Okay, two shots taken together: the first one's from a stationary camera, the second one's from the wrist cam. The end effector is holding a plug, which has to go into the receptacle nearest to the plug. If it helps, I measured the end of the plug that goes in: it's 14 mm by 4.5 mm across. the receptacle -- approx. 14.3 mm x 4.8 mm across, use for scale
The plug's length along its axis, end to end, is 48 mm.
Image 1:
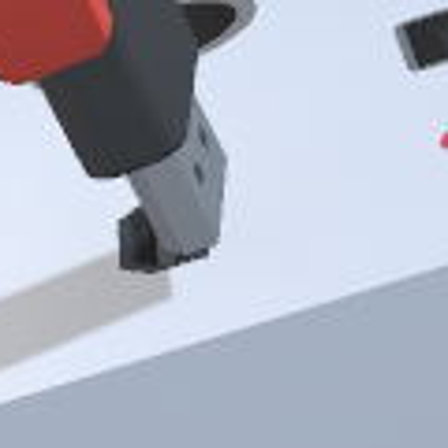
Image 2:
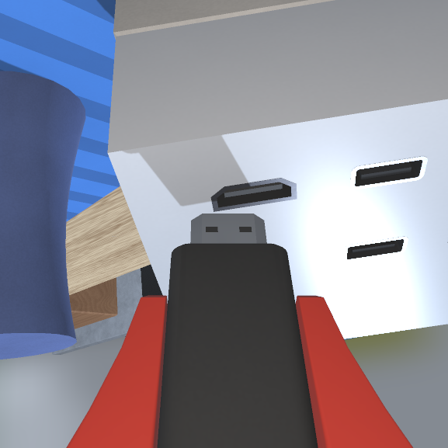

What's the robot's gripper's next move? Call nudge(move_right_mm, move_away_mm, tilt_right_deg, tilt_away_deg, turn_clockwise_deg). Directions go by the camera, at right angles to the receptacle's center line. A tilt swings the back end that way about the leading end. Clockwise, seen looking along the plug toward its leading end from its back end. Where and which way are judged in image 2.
nudge(5.8, -3.4, 4, 7, -8)
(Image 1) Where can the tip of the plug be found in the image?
(197, 212)
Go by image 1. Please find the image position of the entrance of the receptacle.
(161, 232)
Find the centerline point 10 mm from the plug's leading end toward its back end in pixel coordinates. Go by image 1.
(141, 102)
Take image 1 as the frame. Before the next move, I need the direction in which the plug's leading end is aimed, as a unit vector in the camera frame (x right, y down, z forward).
[0.42, 0.80, 0.43]
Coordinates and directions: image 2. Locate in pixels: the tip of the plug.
(227, 221)
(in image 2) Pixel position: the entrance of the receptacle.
(253, 194)
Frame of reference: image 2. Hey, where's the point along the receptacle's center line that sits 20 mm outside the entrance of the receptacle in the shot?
(272, 287)
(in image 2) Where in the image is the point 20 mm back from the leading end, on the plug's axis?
(231, 310)
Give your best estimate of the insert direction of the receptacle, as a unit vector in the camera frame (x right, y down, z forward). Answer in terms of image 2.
[-0.09, -0.70, 0.71]
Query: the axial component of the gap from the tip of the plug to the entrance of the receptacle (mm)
2.7
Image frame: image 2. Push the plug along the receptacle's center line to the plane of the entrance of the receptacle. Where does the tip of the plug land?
(226, 209)
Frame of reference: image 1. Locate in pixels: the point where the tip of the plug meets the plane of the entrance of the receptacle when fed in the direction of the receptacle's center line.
(208, 244)
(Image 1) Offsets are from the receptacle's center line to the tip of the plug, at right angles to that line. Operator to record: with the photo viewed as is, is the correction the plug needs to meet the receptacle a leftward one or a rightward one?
Leftward
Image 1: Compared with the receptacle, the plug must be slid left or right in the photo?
Left
